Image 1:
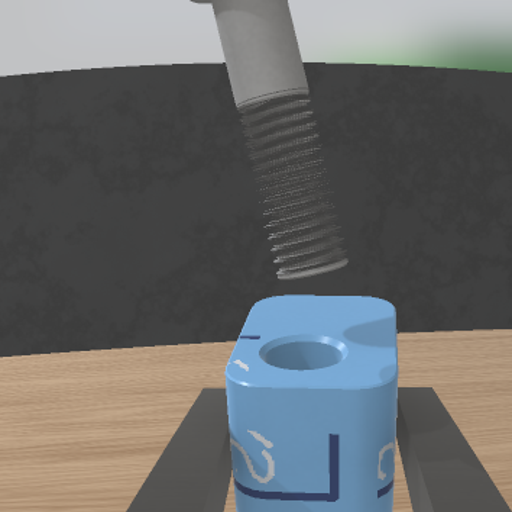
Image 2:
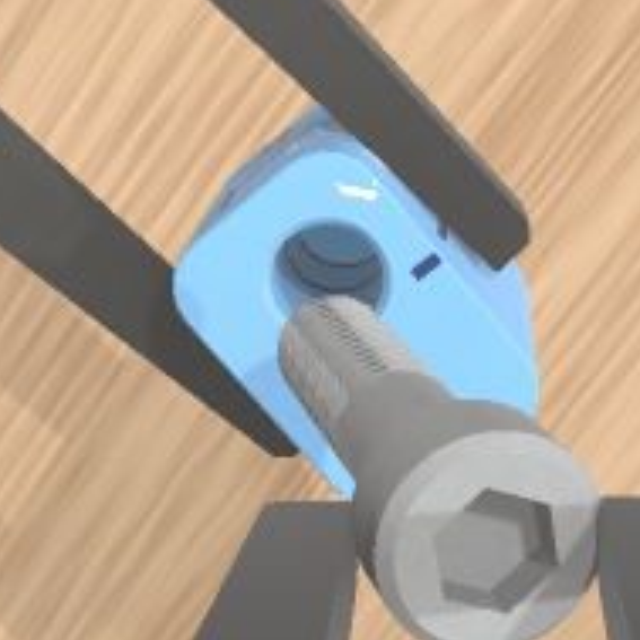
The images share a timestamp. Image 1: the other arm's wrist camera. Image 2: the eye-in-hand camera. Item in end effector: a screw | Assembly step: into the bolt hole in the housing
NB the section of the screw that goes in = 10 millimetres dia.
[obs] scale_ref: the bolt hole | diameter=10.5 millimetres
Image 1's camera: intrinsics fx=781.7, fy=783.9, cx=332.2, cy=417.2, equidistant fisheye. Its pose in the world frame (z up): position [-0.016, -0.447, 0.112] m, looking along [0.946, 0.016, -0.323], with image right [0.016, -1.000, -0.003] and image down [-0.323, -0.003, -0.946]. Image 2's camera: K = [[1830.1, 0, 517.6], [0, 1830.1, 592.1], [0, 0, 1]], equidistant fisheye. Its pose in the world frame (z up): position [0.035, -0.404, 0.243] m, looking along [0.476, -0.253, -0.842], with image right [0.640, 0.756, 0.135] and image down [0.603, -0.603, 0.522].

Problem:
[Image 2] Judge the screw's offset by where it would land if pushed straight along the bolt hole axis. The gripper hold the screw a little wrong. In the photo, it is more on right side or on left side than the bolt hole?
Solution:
Right side
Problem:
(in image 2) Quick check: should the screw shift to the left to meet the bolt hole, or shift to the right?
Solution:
It should shift to the left.
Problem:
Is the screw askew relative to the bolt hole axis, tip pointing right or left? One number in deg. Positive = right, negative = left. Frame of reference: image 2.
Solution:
-16
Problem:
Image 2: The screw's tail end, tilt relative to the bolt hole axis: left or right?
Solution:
right
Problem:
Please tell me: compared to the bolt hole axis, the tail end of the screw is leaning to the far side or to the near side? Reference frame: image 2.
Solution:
near side
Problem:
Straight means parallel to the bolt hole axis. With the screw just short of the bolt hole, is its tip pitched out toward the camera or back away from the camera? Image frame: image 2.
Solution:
Back away from the camera
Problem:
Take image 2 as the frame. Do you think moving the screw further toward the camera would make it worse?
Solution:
No
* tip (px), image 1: (313, 271)
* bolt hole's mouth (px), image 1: (303, 351)
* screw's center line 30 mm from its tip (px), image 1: (261, 52)
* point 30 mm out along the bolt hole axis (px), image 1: (299, 125)
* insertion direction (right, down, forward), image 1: [0.01, 0.88, 0.48]
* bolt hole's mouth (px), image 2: (325, 281)
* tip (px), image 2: (330, 348)
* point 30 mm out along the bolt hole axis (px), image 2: (297, 382)
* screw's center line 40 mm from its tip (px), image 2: (463, 510)
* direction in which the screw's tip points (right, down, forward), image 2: [-0.31, -0.39, 0.87]
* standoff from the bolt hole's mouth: 10.2 mm
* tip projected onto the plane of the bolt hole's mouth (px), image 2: (338, 316)
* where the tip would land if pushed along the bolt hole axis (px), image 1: (314, 342)
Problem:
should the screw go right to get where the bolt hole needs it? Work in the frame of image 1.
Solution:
no
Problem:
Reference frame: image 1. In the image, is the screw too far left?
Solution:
No
